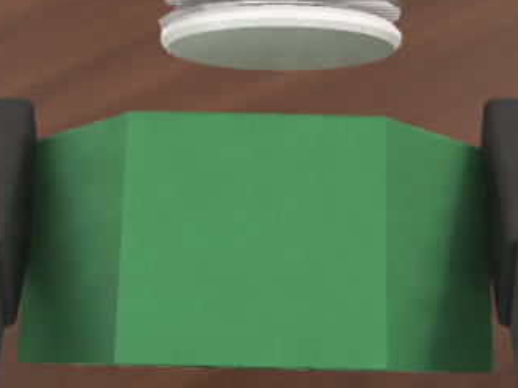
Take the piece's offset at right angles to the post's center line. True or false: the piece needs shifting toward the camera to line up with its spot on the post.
True
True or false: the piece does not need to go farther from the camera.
True
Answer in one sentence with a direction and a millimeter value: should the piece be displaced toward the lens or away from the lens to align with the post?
It should be displaced 5.3 mm toward the lens.
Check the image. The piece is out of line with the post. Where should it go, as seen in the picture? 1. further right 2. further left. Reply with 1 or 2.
1
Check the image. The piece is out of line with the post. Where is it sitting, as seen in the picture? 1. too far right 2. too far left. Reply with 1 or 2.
2
